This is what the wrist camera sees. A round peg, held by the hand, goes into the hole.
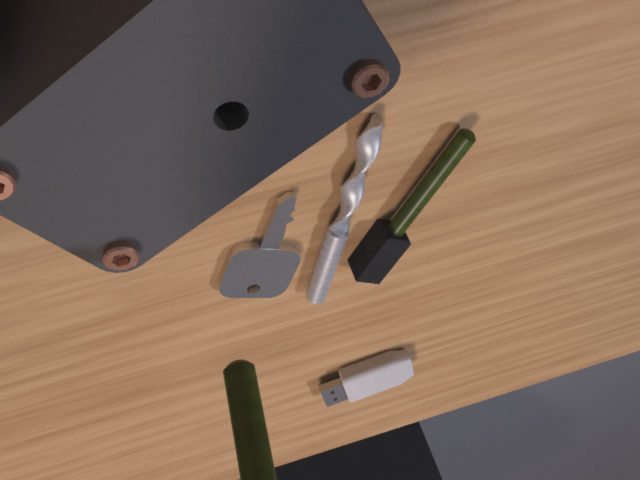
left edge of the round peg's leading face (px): (227, 366)
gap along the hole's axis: 28 mm
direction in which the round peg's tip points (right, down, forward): [-0.23, -0.80, 0.55]
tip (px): (237, 364)
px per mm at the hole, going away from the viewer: 5.0
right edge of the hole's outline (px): (248, 112)
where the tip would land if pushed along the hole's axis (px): (209, 240)
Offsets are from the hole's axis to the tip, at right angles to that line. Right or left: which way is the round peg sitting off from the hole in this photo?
left
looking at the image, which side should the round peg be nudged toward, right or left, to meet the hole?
right
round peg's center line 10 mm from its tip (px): (248, 422)
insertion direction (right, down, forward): [-0.28, -0.73, 0.63]
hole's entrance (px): (231, 116)
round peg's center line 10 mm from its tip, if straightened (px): (250, 419)
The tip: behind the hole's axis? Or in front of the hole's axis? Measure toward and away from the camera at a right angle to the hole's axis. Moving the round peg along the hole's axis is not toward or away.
behind
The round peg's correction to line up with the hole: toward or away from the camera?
Toward
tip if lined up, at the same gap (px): (270, 243)
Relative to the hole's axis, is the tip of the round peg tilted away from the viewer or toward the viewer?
toward
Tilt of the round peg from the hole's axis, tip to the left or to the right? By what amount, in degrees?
3° right
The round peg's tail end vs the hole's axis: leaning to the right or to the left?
left
